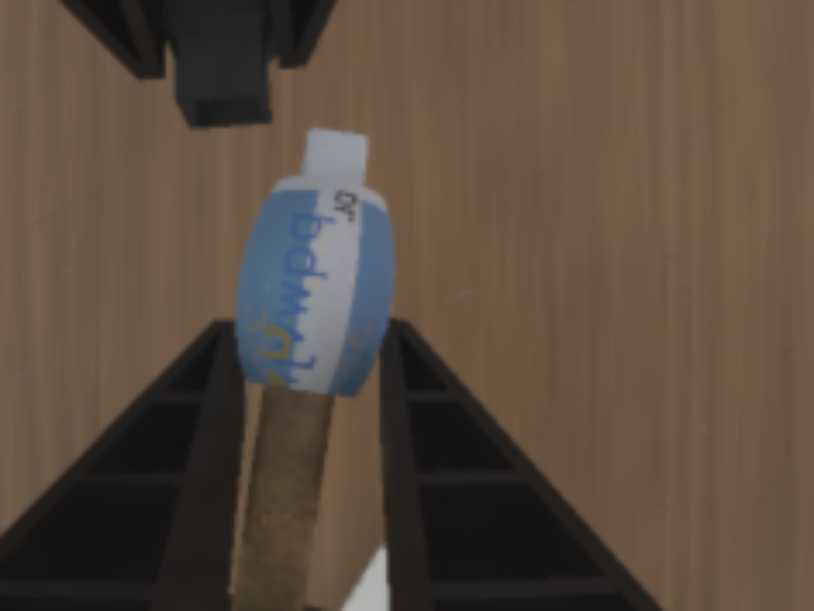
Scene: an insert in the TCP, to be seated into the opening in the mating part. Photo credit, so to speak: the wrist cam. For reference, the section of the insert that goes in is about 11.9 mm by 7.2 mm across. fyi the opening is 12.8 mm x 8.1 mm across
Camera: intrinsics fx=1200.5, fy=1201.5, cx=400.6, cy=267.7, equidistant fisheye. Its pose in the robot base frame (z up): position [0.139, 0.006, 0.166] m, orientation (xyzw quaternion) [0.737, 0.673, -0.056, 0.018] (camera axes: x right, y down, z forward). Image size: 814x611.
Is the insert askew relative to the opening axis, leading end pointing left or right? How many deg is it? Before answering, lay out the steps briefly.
Leading end at [338, 141]
50 mm back along its center line: [277, 551]
If it were straight, that would be at [371, 554]
The difference has a component of 93.2 px left
At about 8.38 px/mm, that's 93.2 / 8.38 = 11.1 mm
Its tail end leans asin(11.1 / 50) = 13° that way, so its leading end points right
=> 13° right
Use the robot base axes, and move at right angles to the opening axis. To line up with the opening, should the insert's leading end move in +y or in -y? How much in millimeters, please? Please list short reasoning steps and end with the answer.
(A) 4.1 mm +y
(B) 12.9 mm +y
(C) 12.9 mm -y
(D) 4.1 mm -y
Move right ≈ -13.5 mm, along [0.01, 0.98, -0.19]
Move away from the camera ≈ -1.6 mm, along [0.05, -0.19, -0.98]
y: -13.5 × 0.98 + -1.6 × -0.19 = -12.9 mm
=> C
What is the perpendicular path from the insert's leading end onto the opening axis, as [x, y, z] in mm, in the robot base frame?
[-0.2, -12.9, 4.2]
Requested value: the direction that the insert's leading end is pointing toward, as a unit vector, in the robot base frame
[-0.97, 0.22, -0.08]
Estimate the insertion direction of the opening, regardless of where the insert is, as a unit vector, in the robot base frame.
[-1.00, 0.00, -0.06]
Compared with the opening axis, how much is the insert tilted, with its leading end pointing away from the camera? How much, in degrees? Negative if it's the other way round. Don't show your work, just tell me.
-1
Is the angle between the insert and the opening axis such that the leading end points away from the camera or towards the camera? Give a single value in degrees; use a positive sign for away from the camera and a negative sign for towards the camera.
-1
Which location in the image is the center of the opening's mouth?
[225, 112]
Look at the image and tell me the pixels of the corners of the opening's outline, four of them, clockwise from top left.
[186, 101], [255, 95], [262, 122], [198, 127]
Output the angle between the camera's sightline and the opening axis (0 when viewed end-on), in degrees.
75
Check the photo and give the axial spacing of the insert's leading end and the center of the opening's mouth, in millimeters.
4.3
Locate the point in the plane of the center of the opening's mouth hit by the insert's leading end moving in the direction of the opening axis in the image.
[336, 108]
